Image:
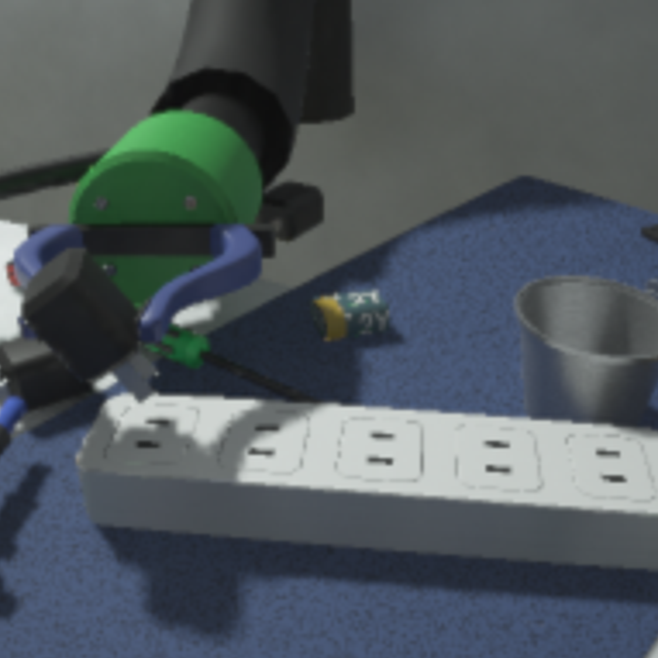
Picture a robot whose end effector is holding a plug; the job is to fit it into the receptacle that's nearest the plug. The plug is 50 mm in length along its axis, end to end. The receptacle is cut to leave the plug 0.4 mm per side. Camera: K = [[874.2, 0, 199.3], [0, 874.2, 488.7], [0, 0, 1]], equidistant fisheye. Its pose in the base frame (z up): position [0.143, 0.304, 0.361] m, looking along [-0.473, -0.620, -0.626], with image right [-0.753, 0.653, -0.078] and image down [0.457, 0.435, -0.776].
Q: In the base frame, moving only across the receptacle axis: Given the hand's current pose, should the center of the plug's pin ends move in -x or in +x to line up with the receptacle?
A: +x

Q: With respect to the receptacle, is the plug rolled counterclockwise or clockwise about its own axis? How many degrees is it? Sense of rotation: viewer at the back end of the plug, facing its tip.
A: Can't tell exactly from this view: probably between 1° clockwise and 31° counterclockwise. A closer look or another angle would help.

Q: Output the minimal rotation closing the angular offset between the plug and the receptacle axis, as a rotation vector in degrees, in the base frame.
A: [-20, -24, 0]

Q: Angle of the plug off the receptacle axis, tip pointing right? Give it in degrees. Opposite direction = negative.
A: 32

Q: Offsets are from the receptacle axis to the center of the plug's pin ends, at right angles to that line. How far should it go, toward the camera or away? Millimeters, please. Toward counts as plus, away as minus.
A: +10 mm

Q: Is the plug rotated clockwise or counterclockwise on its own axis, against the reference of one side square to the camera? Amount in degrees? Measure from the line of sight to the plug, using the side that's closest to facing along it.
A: Hard to tell from this view: probably between 35° clockwise and 3° clockwise. I'd look again from closer, or from another side.

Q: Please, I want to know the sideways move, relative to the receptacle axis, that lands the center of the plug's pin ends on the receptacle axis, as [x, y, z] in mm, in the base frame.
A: [6.1, 8.0, 0.0]

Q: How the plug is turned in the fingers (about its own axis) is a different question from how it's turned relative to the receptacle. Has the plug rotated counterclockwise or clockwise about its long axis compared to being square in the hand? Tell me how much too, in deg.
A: Can't tell exactly from this view: probably between 10° clockwise and 22° counterclockwise. A closer look or another angle would help.

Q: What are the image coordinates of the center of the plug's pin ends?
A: (148, 387)

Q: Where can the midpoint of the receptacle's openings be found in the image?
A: (152, 432)

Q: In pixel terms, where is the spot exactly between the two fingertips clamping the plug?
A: (86, 331)

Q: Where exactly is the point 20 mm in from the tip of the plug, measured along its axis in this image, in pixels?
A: (109, 344)

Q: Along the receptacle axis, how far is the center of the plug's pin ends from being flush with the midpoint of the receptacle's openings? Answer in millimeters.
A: 11 mm

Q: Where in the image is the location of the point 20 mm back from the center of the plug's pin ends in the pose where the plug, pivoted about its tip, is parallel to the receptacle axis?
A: (141, 332)

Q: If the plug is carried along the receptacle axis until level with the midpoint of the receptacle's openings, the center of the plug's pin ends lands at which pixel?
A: (152, 415)
